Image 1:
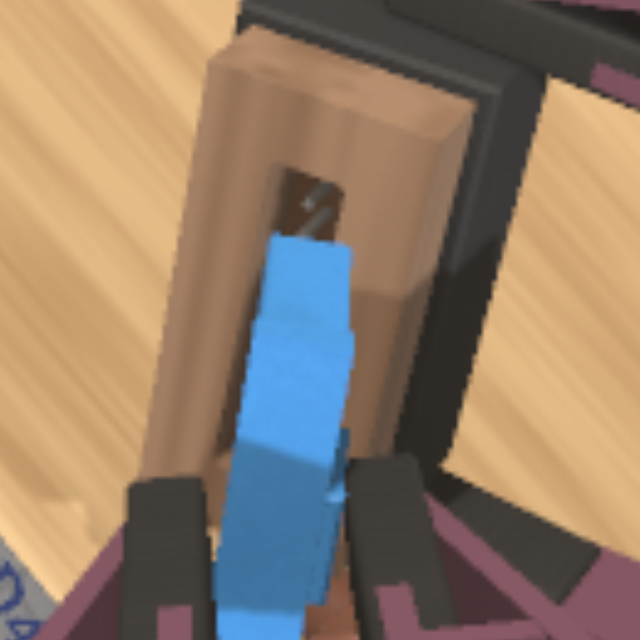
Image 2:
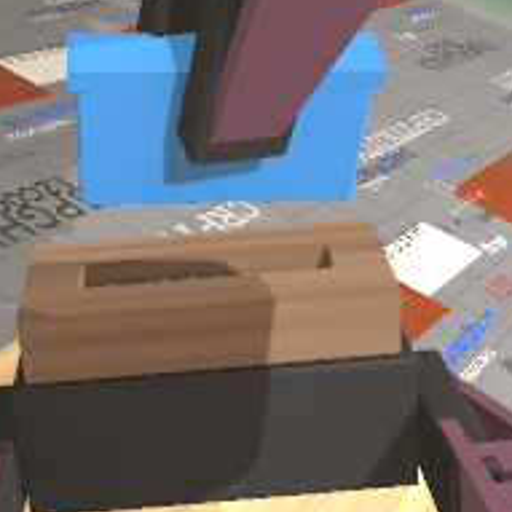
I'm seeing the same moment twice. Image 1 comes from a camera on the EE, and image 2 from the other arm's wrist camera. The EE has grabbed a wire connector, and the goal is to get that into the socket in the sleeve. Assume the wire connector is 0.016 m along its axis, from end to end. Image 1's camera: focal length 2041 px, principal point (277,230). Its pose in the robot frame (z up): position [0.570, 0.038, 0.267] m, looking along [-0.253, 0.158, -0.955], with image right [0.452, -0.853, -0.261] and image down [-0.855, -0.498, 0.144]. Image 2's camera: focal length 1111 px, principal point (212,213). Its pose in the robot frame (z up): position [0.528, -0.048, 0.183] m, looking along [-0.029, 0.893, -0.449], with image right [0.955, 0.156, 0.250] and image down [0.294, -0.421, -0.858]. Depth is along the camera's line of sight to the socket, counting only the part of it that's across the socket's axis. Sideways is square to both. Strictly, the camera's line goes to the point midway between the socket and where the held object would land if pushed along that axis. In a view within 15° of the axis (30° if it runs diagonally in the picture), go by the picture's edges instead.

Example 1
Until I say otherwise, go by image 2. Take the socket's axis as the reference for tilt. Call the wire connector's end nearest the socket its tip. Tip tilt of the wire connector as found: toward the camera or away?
As found, the tip is tilted 20° away from the camera.
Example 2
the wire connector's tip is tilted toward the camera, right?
no
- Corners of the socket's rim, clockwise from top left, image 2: (81,264), (326,243), (334,267), (77,288)
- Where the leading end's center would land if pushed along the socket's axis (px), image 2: (222,286)
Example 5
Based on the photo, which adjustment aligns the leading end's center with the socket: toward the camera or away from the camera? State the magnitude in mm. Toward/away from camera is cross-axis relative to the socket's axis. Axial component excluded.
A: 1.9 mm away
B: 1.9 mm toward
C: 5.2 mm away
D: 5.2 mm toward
C
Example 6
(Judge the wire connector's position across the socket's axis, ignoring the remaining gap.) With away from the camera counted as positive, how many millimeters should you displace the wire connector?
5.2 mm
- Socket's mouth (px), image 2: (205,265)
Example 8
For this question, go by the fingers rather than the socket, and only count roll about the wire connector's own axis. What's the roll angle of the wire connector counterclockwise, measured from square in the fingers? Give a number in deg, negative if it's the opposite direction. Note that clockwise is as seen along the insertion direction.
-13
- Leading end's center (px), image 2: (215,185)
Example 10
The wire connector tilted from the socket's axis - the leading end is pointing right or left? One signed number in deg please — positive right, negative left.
-7
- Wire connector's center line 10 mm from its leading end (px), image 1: (273,490)
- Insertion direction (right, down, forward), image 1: [0.40, -0.41, 0.82]
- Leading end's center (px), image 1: (280,415)
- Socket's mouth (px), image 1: (275,332)
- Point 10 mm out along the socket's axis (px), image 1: (218,396)
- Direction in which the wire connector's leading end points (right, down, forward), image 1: [0.05, -0.40, 0.91]
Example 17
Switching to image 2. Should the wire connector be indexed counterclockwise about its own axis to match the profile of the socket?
No
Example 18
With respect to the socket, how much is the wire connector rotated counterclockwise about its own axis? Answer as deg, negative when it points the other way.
3
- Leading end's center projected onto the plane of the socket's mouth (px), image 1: (343,339)
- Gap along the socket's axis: 11.5 mm
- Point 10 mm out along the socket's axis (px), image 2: (198,181)
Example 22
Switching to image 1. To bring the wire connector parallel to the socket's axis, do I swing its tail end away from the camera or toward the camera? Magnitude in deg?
14 degrees away
